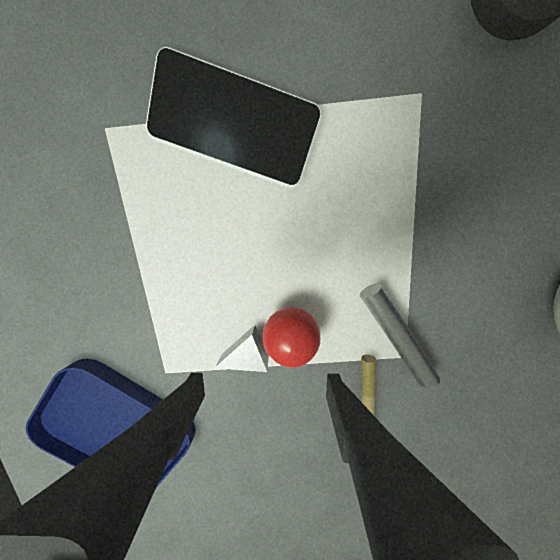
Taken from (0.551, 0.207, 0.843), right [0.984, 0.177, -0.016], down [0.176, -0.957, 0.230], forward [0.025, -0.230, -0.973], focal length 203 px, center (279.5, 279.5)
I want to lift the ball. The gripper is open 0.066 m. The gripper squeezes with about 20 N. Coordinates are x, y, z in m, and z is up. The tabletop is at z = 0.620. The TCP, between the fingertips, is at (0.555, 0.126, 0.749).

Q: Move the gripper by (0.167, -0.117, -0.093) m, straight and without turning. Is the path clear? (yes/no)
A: yes

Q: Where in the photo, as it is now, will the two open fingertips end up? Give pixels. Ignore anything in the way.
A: (371, 434) and (429, 435)

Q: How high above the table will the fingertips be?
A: 0.036 m

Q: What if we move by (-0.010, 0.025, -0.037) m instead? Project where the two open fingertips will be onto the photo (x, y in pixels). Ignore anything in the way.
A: (213, 312) and (309, 312)

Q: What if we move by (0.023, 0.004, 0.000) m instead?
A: (246, 385) and (369, 386)
